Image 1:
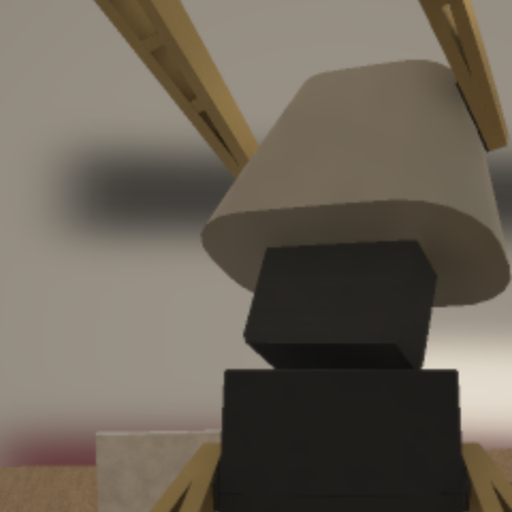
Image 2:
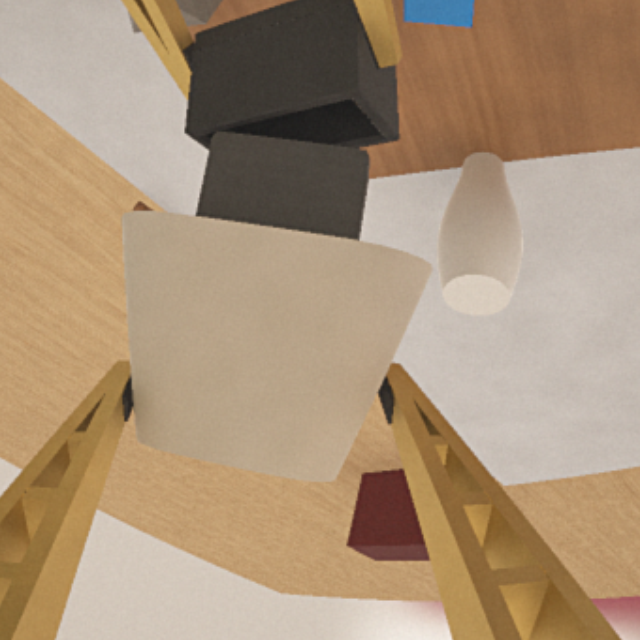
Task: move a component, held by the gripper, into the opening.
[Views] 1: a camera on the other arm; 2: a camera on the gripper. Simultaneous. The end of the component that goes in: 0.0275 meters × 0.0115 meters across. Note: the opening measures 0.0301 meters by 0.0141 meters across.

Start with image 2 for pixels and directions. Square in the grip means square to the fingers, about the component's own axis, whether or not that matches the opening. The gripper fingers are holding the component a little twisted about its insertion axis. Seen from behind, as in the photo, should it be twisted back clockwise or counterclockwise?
Clockwise
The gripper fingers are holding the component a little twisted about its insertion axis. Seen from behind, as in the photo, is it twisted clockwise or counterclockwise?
Counterclockwise
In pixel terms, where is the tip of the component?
[294, 150]
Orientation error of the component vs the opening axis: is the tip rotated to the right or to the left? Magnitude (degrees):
8° right
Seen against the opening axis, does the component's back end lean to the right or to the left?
left
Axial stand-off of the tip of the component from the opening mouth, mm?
4.3 mm
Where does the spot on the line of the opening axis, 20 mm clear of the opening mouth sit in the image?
[288, 238]
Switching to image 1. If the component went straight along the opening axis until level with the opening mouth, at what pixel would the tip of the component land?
[330, 383]
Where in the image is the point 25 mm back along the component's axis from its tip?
[358, 227]
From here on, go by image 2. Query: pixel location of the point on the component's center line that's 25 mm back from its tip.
[269, 287]
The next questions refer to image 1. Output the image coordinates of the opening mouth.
[341, 387]
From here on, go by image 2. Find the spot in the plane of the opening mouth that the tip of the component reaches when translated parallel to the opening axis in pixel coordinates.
[294, 129]
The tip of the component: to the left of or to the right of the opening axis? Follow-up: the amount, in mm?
0.5 mm right
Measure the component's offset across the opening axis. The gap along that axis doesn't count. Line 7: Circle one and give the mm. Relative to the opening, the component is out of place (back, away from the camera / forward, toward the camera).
Forward, toward the camera, 2.7 mm
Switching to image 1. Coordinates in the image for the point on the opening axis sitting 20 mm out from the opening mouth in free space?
[341, 274]
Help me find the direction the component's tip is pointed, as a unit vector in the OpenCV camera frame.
[-0.19, 0.90, -0.39]
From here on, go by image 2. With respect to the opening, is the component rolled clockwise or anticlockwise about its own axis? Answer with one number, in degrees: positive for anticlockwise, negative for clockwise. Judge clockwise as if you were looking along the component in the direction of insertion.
-23
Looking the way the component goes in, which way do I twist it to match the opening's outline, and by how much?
Counterclockwise, 23°
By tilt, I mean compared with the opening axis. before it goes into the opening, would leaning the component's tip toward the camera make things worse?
yes
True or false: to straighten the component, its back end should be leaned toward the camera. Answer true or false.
true
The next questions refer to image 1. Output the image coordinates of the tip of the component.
[330, 357]
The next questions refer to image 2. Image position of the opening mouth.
[291, 136]
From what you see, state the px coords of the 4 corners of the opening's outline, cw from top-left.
[203, 137], [351, 101], [381, 137], [243, 166]
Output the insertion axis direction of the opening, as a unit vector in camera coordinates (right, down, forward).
[0.06, -0.96, 0.27]
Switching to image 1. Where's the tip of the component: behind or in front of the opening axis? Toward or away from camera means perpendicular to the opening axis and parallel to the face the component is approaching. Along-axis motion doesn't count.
in front
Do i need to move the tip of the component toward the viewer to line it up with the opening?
no
